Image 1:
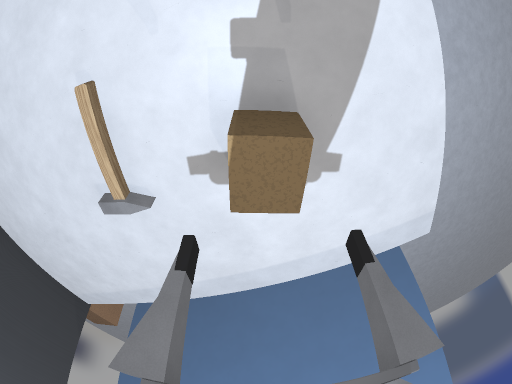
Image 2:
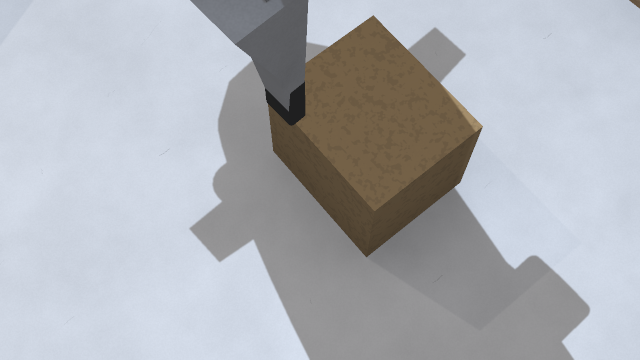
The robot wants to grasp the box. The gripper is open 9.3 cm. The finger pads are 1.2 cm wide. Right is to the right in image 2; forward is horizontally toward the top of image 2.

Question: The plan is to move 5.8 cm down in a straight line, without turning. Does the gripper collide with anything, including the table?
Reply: No.
